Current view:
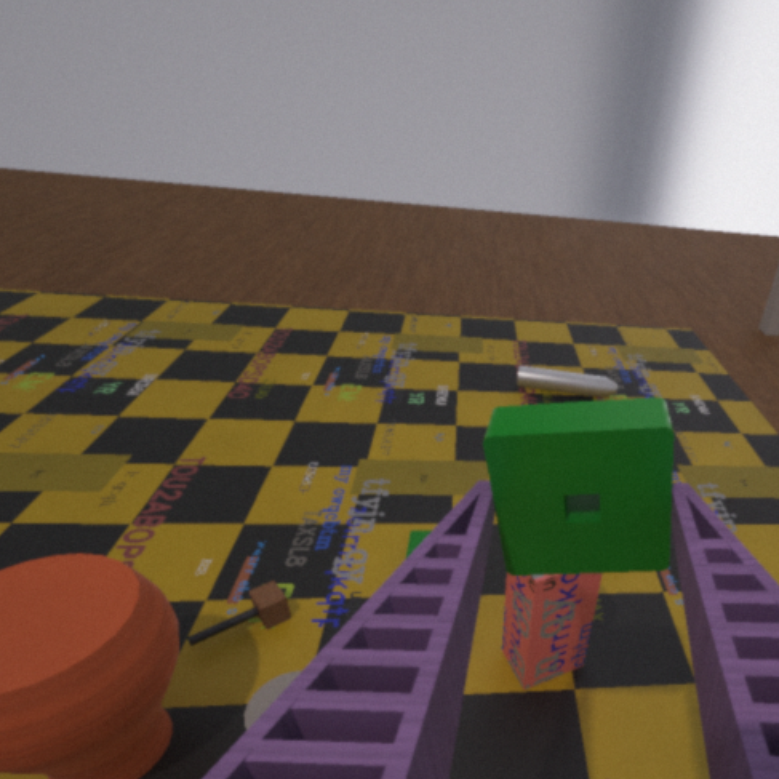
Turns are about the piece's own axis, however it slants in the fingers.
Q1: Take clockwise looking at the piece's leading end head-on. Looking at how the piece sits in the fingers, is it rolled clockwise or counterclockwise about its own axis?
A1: clockwise
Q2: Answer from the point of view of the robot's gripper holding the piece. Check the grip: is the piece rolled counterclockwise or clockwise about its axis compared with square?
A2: counterclockwise
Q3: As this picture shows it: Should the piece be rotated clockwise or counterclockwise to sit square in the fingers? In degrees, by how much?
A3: 4° clockwise
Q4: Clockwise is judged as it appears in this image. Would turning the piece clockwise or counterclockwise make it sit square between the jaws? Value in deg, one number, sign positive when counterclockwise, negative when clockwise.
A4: -4
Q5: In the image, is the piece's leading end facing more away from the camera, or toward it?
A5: away
